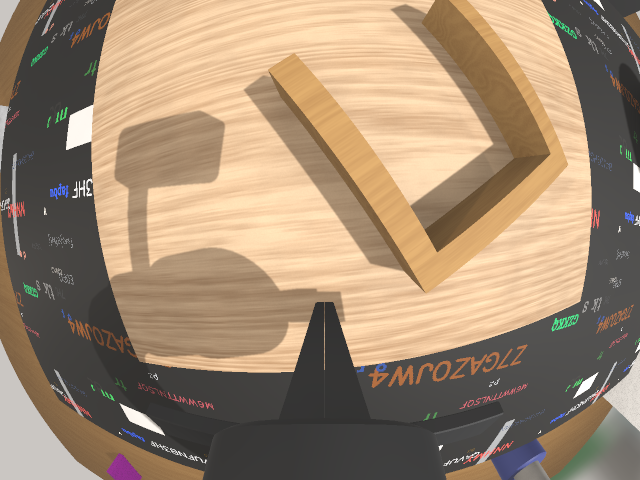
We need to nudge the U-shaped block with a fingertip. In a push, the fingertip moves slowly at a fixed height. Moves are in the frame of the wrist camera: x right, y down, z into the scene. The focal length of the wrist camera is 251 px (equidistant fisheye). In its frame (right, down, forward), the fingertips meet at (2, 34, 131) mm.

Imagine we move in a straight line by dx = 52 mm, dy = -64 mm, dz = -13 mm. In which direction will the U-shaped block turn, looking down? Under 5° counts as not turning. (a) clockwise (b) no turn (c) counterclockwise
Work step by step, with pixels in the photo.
The push goes from (324, 304) to (426, 180).
In the photo, it goes mostly up.
The center of mass is at (458, 143).
The push's line passes through the center of mass.
Pushing up, through the center of mass, slides it with almost no turn.
Answer: b

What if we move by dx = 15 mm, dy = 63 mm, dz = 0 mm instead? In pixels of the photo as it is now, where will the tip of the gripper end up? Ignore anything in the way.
(348, 399)
